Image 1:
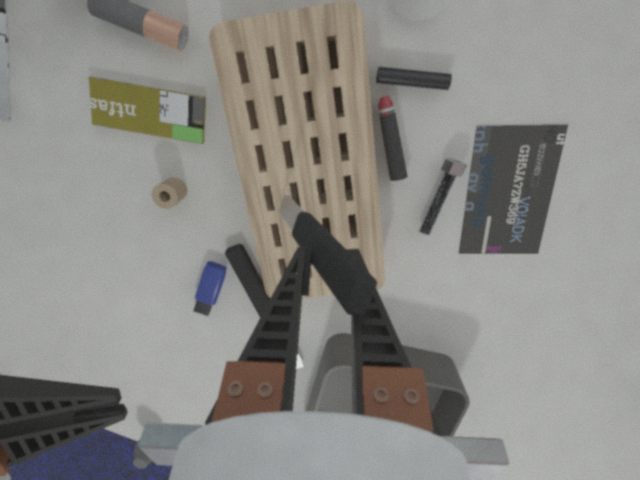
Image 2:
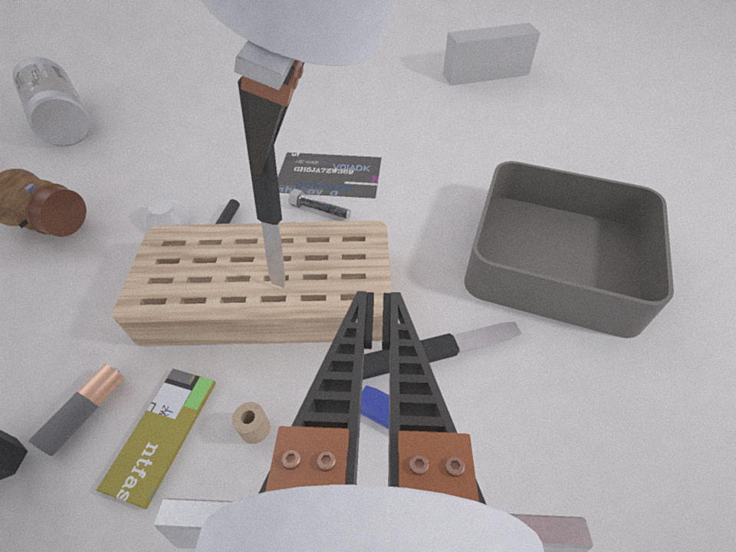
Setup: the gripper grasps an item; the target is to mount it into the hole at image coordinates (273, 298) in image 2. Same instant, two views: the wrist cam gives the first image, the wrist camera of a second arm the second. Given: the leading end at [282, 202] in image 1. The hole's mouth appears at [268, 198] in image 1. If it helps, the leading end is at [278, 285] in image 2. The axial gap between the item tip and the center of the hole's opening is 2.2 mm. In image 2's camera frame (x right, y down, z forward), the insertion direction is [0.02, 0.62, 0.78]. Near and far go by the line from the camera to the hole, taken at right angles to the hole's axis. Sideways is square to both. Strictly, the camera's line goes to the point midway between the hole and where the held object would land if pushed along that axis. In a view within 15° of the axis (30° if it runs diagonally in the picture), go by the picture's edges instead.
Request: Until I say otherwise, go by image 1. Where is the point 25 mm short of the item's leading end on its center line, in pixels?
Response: [292, 214]

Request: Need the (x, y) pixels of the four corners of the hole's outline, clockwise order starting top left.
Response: [262, 186], [270, 185], [274, 210], [267, 211]

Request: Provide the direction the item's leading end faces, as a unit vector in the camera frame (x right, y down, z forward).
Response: [-0.31, -0.34, 0.89]

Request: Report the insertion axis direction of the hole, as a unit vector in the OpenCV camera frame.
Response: [0.04, -0.38, 0.92]

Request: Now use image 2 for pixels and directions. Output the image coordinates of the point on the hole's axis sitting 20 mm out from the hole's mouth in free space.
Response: [266, 277]

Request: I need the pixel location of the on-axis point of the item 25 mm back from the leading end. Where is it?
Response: [273, 248]

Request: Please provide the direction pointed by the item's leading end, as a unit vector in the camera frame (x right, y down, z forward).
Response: [0.00, 0.86, 0.52]

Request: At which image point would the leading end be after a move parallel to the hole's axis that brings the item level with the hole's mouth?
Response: [278, 287]

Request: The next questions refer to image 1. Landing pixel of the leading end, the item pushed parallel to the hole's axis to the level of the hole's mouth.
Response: [282, 201]

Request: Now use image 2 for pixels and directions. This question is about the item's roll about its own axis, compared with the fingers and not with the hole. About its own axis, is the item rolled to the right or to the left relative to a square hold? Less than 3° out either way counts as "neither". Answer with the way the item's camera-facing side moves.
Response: Left

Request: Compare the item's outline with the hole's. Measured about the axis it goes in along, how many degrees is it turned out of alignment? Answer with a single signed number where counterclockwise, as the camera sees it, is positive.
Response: -29 degrees

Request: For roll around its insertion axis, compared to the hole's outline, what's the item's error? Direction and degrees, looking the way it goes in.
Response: Clockwise 29°

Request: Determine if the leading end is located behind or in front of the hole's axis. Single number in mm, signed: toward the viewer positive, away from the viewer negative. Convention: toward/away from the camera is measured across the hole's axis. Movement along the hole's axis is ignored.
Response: -6.6

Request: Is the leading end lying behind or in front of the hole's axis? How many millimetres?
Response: 6.6 mm behind

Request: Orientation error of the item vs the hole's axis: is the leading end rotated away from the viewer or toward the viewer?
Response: Toward

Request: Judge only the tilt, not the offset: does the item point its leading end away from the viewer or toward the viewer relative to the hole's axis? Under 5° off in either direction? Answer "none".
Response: Toward

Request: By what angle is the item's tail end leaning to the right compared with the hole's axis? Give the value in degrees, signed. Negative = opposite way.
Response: 8

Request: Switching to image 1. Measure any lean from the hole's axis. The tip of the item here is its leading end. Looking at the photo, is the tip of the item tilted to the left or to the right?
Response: To the left.

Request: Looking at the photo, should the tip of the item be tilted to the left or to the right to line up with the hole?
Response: To the right.
